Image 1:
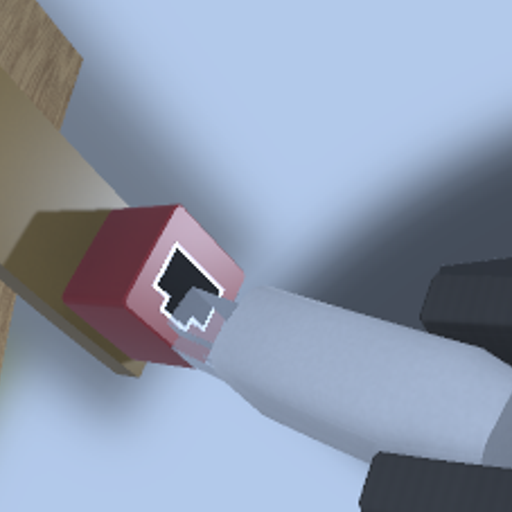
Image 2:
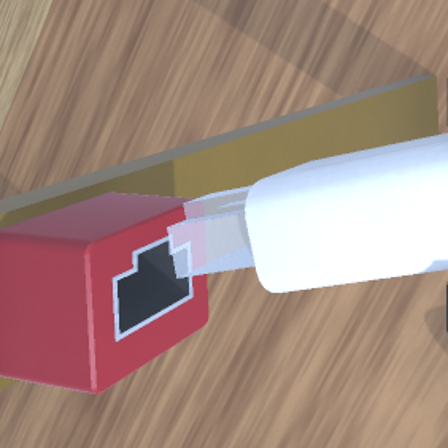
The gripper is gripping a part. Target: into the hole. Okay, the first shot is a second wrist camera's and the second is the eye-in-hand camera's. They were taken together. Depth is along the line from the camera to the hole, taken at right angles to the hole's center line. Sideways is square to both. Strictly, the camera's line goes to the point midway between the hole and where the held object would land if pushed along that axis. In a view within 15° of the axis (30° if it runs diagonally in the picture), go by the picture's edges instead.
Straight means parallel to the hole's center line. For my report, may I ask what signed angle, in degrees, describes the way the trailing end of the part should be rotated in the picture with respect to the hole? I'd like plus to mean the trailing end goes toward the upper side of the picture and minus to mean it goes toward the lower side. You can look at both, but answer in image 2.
-11°
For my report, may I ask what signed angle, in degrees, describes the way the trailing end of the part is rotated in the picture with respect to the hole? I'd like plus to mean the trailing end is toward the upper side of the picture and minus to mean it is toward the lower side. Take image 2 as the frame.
+11°
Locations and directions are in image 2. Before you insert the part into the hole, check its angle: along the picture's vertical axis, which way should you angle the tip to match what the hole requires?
Up
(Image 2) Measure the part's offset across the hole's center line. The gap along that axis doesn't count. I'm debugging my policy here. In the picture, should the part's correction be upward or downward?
Downward
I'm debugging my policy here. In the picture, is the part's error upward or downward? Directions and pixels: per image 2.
Upward
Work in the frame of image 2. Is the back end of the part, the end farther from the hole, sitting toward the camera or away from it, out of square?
Toward the camera
